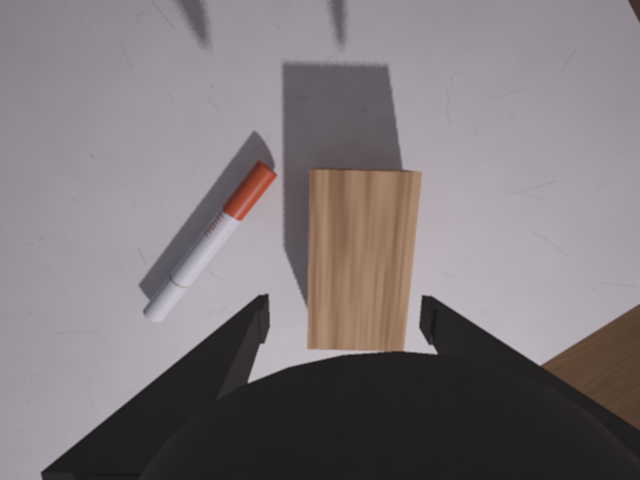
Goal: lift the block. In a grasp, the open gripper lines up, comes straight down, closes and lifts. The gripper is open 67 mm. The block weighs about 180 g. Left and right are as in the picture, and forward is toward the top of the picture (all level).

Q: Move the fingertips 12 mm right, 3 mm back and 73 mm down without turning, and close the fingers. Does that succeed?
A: Yes

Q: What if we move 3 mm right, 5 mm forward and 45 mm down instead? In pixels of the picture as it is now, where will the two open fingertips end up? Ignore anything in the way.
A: (286, 266) and (402, 267)
